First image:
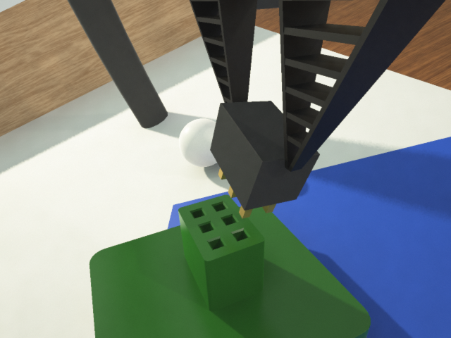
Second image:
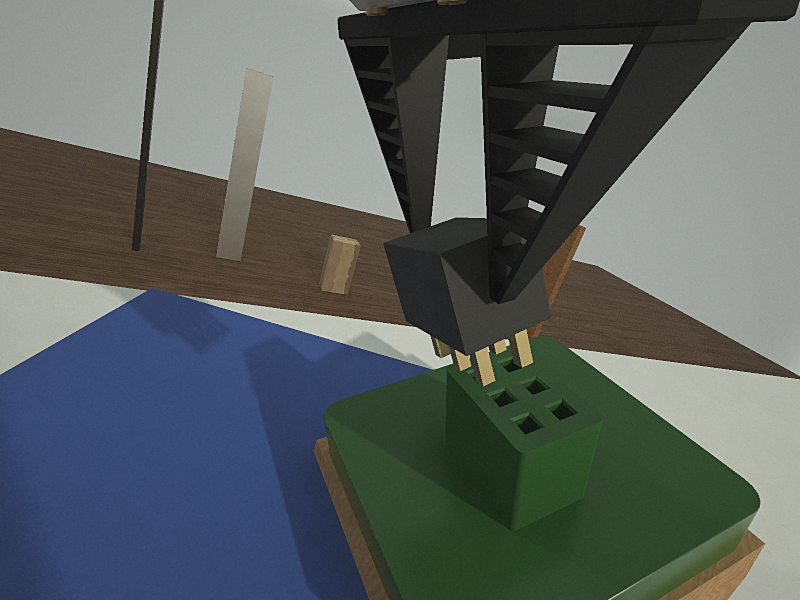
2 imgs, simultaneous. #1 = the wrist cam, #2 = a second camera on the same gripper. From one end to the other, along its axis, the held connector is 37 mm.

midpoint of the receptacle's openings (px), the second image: (518, 390)
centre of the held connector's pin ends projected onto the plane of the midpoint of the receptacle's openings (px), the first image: (244, 218)
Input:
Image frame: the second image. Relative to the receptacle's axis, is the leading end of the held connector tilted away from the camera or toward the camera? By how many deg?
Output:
9 degrees toward
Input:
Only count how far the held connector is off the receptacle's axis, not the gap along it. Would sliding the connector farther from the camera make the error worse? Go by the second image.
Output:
No
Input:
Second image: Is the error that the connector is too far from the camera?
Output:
No
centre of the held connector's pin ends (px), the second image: (480, 358)
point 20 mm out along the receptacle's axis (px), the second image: (525, 337)
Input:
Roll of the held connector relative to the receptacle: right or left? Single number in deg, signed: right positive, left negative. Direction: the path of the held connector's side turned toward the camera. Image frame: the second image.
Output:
0
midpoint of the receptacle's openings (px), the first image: (218, 223)
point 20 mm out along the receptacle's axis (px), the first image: (216, 188)
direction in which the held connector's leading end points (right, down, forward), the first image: [-0.20, 0.73, 0.65]
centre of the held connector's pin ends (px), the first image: (244, 192)
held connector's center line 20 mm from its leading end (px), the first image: (255, 160)
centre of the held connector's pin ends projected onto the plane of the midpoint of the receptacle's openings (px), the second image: (478, 399)
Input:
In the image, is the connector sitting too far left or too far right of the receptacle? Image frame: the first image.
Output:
Right
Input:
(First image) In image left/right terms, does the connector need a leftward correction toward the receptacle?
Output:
Yes
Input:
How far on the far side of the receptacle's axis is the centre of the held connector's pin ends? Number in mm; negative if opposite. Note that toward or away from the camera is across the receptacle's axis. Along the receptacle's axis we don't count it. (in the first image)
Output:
3
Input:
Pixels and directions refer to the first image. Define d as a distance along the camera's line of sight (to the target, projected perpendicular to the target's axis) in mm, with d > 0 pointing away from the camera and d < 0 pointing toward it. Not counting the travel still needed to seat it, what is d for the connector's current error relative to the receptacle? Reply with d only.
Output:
3
